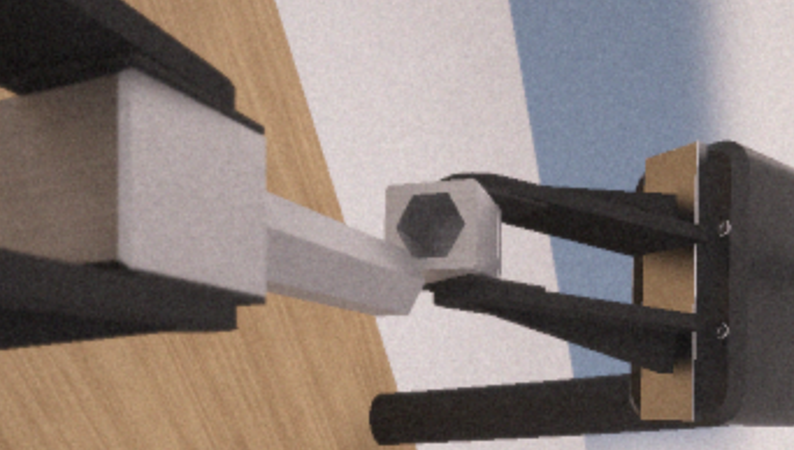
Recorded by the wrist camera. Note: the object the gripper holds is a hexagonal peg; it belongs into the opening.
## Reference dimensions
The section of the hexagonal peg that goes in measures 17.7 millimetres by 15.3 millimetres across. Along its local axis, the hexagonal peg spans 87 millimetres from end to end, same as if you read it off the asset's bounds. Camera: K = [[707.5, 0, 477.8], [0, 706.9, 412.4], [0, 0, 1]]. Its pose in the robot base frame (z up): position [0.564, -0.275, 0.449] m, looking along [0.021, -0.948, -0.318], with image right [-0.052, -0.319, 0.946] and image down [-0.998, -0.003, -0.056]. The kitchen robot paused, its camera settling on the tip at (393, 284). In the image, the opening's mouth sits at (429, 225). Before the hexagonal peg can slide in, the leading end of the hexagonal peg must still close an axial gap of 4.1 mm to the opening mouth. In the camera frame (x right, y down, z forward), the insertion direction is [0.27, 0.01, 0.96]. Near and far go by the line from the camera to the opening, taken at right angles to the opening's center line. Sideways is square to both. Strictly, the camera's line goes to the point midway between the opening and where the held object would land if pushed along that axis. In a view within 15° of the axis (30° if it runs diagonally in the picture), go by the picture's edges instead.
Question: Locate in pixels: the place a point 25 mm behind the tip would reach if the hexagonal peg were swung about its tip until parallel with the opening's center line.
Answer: (347, 262)

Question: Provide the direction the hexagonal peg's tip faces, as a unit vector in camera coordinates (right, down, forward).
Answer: [0.39, -0.01, 0.92]

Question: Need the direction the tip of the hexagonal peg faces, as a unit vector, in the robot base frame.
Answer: [0.01, -1.00, 0.08]

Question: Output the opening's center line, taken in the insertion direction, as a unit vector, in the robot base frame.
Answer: [0.00, -1.00, -0.05]

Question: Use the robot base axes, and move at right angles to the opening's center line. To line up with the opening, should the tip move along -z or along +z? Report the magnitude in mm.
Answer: 8.6 mm +z

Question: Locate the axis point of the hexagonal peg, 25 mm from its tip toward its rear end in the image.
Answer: (334, 265)

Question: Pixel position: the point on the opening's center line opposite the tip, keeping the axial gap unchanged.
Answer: (424, 221)

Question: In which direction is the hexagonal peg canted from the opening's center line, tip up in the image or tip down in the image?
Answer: up

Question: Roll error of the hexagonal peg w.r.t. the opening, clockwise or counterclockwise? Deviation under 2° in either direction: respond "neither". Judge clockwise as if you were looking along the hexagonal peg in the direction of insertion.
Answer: neither

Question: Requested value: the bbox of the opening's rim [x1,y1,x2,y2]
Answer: [397, 192, 463, 258]

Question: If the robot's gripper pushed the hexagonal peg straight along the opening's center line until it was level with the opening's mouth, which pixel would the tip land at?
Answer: (400, 287)

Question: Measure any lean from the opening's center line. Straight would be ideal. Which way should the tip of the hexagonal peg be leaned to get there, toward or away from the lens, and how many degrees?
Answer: Away from the lens, 6°

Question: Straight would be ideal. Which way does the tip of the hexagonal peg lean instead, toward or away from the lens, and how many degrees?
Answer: Toward the lens, 6°
